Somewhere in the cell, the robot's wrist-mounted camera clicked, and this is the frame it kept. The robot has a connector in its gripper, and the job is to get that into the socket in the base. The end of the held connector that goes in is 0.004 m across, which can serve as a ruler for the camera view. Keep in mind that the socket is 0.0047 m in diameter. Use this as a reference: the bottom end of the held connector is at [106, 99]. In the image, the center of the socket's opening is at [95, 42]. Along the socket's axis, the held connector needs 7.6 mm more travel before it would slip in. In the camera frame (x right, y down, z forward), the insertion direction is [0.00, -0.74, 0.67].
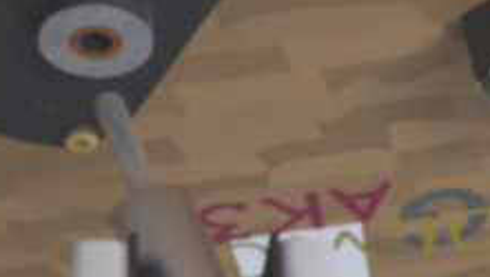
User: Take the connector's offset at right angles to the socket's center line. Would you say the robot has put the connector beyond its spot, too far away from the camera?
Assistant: Yes

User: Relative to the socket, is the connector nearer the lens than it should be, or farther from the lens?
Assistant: Farther

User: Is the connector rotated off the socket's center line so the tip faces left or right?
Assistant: left

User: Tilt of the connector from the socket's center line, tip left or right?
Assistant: left

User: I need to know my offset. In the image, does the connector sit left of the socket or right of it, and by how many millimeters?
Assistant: Right of it, 2 mm

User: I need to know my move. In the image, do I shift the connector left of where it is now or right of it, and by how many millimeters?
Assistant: Left of it, 2 mm
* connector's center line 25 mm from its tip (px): [168, 254]
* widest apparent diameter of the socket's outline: 34 px
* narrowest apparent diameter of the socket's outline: 21 px
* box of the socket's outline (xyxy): [78, 31, 113, 53]
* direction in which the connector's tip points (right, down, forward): [-0.33, -0.69, 0.64]
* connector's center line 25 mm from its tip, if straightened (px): [102, 265]
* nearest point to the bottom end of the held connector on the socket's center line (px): [94, 87]
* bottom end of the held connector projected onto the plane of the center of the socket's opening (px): [107, 55]
